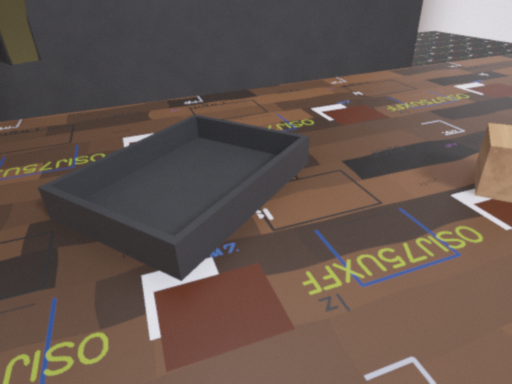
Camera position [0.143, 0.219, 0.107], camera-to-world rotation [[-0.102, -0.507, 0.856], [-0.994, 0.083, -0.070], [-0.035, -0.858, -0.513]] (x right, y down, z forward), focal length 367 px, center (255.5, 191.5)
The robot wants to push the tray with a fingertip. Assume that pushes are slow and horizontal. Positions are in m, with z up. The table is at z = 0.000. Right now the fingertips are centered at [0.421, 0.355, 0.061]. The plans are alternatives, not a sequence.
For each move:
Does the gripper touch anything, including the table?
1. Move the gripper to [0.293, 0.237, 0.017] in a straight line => No.
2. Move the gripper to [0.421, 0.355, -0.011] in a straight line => Yes.
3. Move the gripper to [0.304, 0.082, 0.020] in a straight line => Yes.
